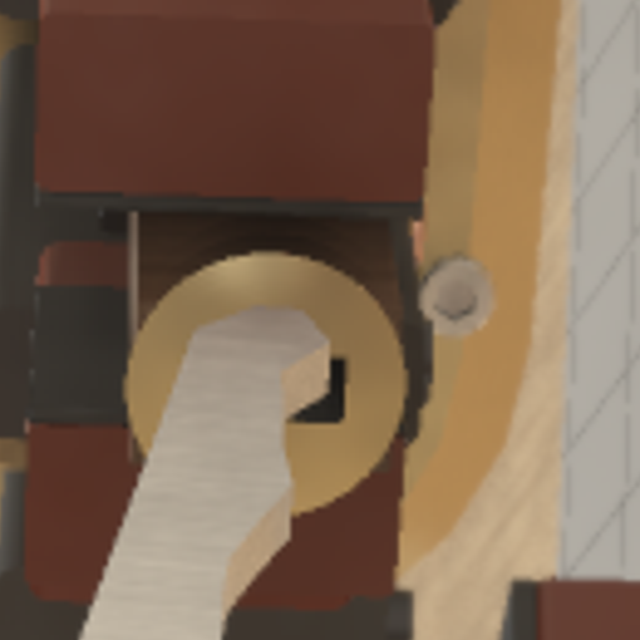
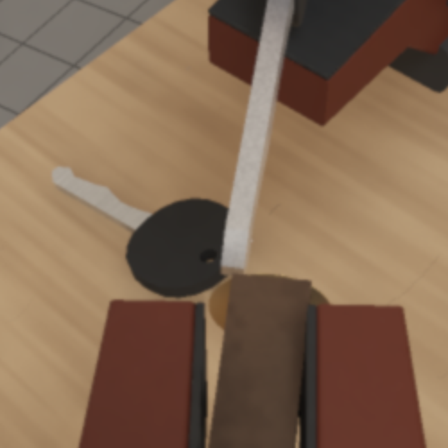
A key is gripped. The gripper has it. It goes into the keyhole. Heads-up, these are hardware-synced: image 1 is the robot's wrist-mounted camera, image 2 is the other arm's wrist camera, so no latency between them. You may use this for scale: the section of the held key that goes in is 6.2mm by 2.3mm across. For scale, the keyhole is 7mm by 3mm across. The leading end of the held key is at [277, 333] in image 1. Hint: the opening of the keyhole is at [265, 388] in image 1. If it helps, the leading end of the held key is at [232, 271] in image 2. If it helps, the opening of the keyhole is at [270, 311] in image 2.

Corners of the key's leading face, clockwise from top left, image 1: [256, 305], [300, 309], [297, 360], [254, 356]
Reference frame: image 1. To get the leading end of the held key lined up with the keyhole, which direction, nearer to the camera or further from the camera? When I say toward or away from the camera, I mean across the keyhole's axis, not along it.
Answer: Further
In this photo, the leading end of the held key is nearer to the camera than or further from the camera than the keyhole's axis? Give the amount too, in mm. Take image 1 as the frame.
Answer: Nearer, 4.2 mm
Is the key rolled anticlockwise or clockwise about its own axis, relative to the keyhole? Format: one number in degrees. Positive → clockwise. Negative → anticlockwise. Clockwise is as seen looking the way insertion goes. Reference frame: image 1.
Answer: 0
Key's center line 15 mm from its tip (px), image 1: [226, 486]
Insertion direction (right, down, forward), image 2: [-0.13, 0.88, -0.46]
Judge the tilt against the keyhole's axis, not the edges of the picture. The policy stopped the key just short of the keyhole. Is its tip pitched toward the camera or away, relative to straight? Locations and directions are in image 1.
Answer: Its tip is pitched toward the camera.
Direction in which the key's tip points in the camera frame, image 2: [-0.17, 0.94, -0.31]
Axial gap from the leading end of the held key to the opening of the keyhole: 4.4 mm
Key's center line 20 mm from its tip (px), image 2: [264, 99]
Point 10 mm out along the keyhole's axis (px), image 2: [280, 229]
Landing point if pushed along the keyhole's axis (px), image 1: [273, 295]
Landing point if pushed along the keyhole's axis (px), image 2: [227, 308]
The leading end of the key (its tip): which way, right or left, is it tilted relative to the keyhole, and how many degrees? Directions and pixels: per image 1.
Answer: Right, 10°
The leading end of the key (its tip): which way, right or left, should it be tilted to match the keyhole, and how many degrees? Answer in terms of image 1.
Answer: Left, 10°
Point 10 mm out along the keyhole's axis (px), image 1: [272, 478]
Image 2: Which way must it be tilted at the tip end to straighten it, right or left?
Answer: right
